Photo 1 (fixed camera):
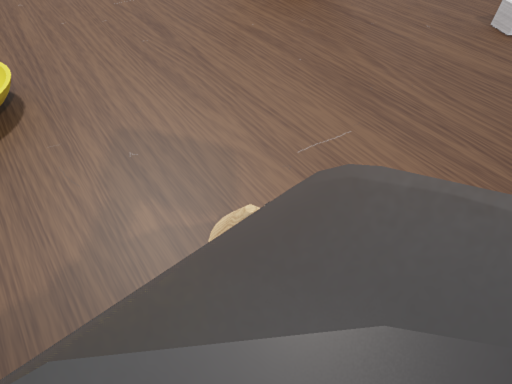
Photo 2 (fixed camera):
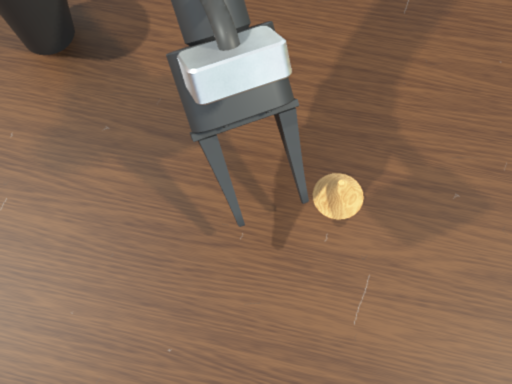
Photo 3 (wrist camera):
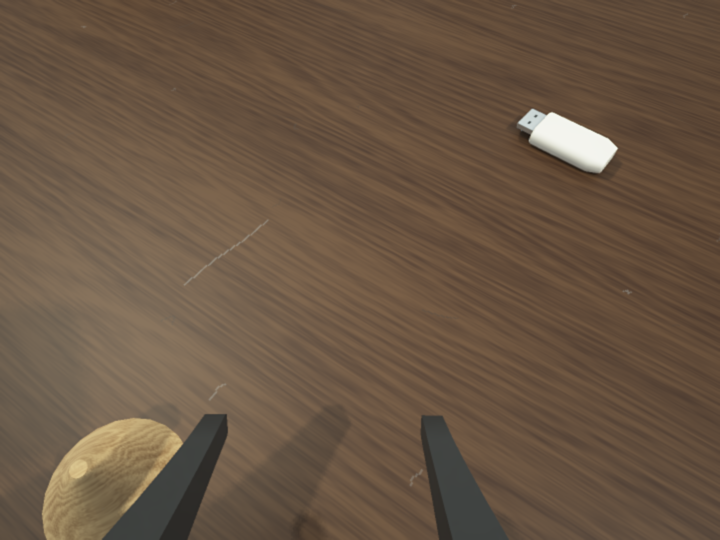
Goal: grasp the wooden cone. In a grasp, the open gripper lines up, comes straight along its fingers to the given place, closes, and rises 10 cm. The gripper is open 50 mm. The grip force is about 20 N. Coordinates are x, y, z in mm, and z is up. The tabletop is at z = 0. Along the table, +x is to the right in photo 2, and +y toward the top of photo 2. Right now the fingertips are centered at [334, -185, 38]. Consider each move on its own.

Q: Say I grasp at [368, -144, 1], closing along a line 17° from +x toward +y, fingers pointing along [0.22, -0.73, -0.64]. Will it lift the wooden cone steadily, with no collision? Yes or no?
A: No

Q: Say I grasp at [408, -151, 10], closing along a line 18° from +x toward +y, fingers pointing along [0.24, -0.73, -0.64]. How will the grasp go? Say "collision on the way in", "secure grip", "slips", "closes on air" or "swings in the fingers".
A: collision on the way in
